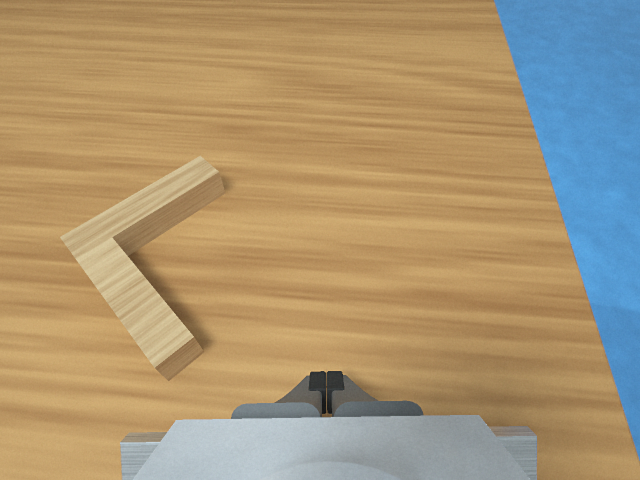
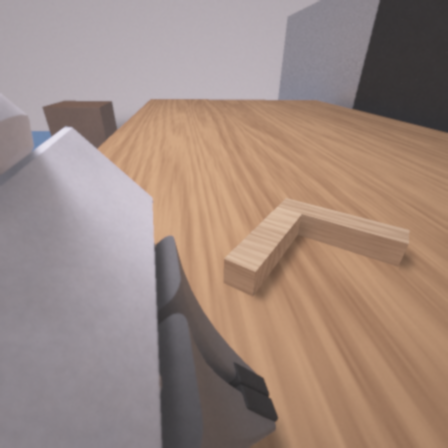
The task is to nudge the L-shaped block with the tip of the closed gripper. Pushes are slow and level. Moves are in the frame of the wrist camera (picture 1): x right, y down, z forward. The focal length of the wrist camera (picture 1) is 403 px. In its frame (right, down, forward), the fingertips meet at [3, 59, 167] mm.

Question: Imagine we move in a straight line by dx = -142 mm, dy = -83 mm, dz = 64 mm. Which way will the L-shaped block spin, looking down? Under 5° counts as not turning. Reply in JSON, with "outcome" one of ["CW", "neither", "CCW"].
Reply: {"outcome": "neither"}

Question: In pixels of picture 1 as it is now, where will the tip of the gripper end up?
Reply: [77, 199]

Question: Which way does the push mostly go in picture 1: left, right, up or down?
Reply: left

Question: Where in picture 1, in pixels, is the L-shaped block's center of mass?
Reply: [145, 252]

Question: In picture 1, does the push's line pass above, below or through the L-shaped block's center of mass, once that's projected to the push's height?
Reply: Through it
